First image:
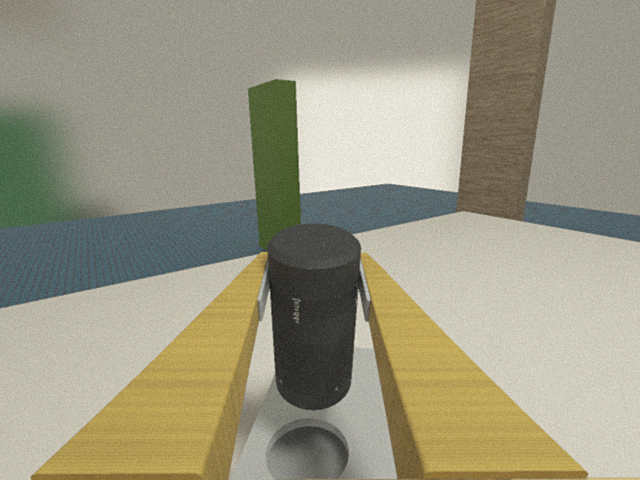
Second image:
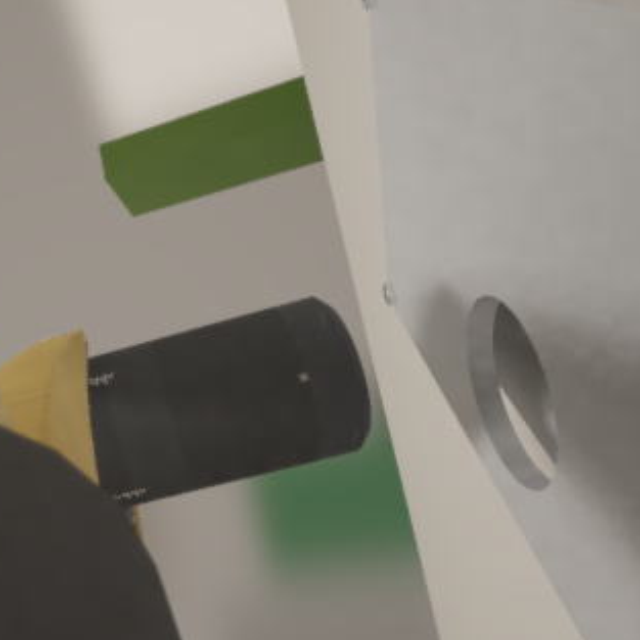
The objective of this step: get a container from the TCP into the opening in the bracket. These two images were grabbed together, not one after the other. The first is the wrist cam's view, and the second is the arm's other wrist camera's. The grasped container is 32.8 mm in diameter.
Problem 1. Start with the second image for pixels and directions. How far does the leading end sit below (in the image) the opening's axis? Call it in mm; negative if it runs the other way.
-9.6

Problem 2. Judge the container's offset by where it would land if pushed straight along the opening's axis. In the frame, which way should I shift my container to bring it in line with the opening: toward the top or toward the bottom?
bottom

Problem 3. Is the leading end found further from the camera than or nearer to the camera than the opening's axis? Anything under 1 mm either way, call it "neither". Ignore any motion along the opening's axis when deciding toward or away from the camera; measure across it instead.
further

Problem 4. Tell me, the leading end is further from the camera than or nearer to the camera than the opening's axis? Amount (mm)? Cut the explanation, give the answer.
9.1 mm further

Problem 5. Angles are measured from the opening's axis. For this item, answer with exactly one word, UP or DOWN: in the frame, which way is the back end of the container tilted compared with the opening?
DOWN

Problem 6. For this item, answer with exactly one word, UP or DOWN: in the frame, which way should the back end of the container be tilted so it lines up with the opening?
UP

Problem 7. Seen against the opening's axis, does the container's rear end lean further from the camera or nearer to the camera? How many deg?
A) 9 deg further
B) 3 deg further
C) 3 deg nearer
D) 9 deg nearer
D

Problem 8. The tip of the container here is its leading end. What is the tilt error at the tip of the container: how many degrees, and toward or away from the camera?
9° away from the camera
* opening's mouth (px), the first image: (307, 450)
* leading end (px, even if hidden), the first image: (313, 380)
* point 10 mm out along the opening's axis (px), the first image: (306, 431)
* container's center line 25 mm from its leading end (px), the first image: (313, 335)
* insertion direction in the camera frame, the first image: [0.02, 0.96, 0.28]
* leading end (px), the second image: (340, 371)
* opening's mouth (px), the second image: (505, 391)
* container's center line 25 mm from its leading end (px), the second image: (221, 402)
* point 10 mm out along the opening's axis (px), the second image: (443, 402)
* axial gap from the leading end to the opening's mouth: 24.7 mm
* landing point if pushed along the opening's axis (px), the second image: (475, 344)
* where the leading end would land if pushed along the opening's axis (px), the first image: (315, 425)

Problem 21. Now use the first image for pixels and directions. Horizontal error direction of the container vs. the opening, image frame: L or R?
R

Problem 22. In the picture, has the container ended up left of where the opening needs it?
No
